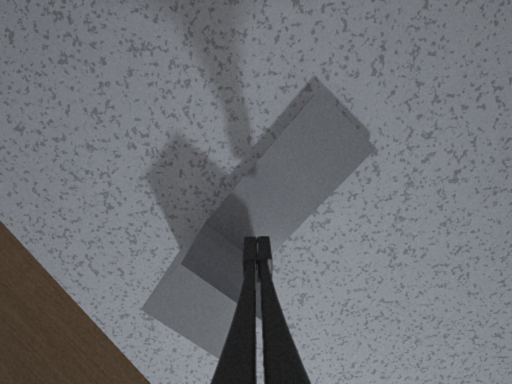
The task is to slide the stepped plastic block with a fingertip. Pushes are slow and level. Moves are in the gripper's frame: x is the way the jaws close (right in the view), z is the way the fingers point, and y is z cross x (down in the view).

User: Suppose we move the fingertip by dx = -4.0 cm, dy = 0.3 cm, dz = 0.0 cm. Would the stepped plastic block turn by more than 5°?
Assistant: Yes

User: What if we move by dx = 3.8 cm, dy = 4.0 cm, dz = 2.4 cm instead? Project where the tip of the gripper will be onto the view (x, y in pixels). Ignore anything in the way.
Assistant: (314, 274)

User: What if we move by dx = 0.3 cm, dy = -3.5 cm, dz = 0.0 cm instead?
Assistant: (262, 179)
